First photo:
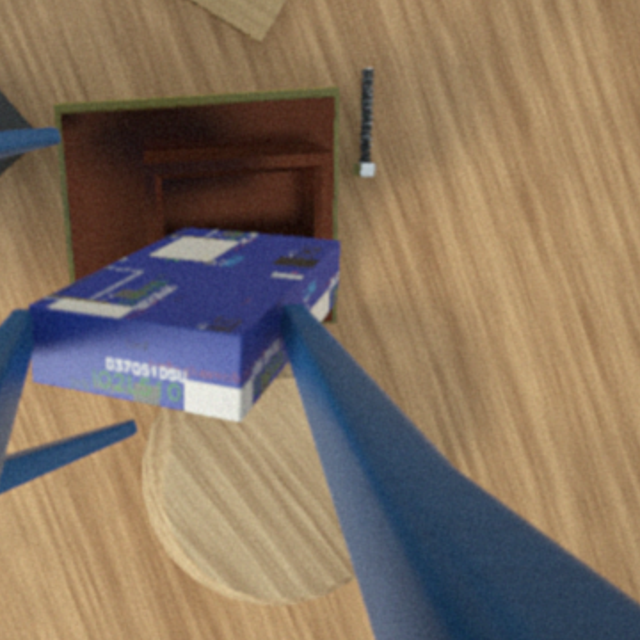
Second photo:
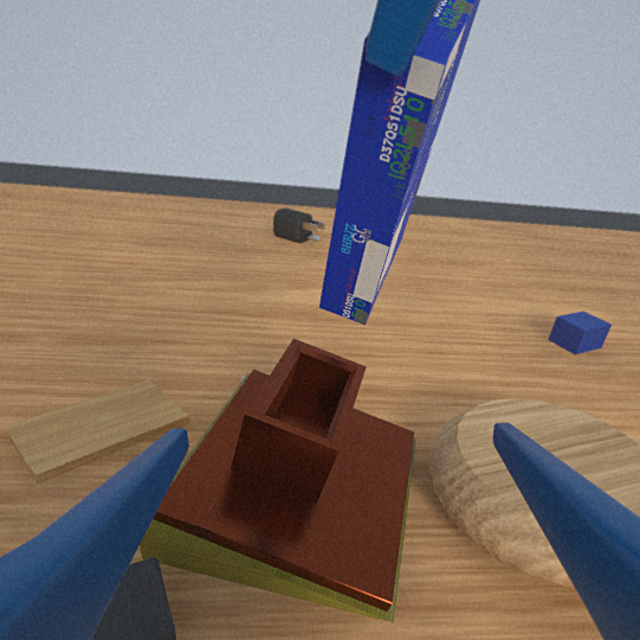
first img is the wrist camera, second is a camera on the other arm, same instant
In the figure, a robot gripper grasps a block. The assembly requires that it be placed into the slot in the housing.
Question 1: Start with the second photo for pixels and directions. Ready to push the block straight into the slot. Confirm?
Not yet. Swing the block's tail end 4° right and 25° farther from the camera, pivoting on its tip. Twist it 2° counterclockwise, as seen from its tail end. Shift the block 2.8 mm left. Then guide it straight in.
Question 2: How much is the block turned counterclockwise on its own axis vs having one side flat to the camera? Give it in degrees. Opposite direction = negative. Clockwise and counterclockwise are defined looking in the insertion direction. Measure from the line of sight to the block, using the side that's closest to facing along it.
-8
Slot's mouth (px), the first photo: (239, 211)
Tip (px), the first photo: (259, 262)
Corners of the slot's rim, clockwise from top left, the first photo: (161, 180), (315, 171), (315, 241), (165, 249)
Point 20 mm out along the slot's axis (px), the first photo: (246, 225)
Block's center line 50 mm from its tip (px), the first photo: (184, 318)
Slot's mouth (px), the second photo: (313, 387)
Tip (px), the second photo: (362, 272)
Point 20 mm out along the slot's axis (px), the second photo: (328, 344)
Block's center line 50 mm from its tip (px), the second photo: (400, 126)
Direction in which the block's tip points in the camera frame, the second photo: [-0.13, 0.49, 0.86]
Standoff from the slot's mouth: 49.5 mm
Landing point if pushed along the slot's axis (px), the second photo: (320, 390)
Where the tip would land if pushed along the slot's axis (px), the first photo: (239, 219)
